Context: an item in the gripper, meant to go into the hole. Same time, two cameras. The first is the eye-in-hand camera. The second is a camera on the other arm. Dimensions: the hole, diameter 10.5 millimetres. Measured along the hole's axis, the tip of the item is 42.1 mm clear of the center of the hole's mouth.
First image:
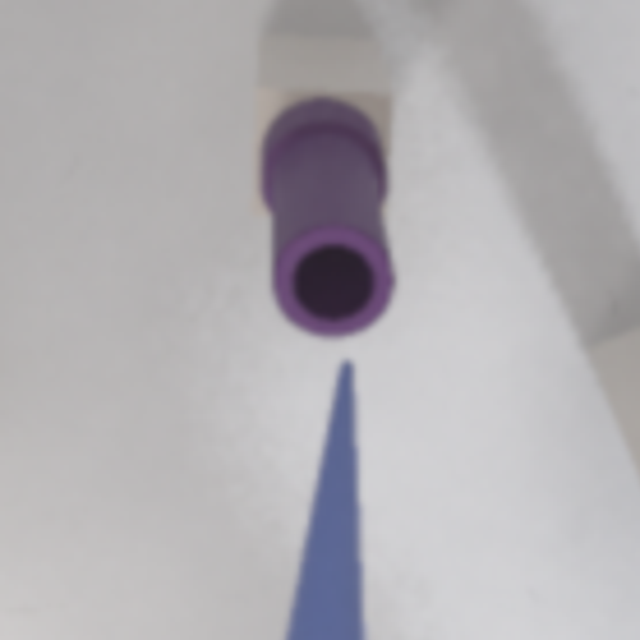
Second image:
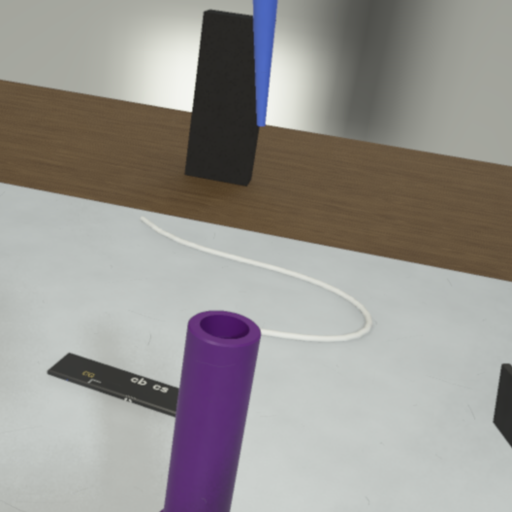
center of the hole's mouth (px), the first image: [333, 282]
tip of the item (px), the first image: [347, 366]
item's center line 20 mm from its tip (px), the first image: [338, 471]
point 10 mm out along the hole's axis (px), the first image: [335, 305]
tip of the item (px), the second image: [261, 124]
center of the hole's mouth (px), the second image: [224, 326]
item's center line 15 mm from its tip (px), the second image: [263, 45]
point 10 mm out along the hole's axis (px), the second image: [231, 283]
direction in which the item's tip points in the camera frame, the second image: [0.03, 0.81, 0.58]
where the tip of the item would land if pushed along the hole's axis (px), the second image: [230, 320]
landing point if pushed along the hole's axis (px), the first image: [336, 258]
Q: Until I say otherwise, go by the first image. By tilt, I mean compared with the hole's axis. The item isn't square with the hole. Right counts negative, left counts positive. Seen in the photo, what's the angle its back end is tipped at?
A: 5°
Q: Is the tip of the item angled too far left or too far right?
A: Too far right
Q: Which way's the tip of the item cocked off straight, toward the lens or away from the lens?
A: Toward
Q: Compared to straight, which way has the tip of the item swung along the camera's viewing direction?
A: Toward the camera
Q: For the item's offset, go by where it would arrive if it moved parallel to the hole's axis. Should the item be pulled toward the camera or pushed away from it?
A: pushed
